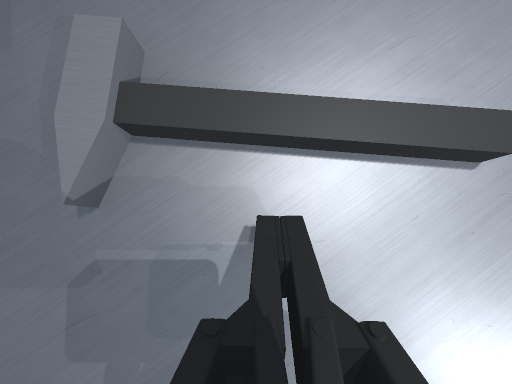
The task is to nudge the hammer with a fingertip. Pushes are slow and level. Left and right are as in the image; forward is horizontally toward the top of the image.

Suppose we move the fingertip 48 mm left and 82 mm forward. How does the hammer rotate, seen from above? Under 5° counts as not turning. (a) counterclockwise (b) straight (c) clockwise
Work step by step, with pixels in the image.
The push goes from (278, 234) to (187, 78).
In the image, it goes mostly up.
The center of mass is at (126, 102).
The push's line passes right of the center of mass.
Pushing up, right of the center of mass, turns it counterclockwise.
Answer: a

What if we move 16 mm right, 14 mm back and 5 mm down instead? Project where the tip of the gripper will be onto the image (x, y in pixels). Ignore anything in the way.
(310, 263)
